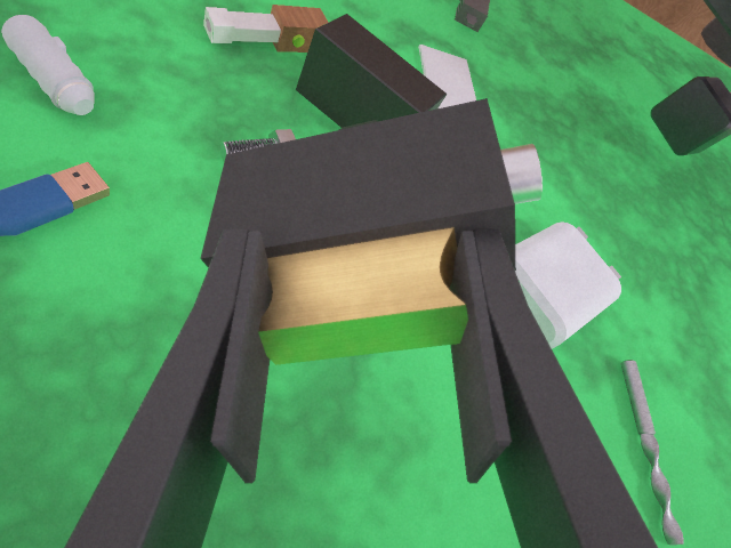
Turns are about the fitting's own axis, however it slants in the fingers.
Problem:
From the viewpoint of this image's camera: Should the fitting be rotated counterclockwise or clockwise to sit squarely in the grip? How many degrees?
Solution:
clockwise, 14.7 degrees
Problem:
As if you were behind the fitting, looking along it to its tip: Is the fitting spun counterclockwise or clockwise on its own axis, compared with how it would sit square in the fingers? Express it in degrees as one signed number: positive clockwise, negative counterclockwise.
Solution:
-14.7
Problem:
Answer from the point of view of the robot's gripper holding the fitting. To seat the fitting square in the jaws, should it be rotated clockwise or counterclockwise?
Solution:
clockwise
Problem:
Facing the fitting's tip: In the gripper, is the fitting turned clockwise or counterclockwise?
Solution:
clockwise
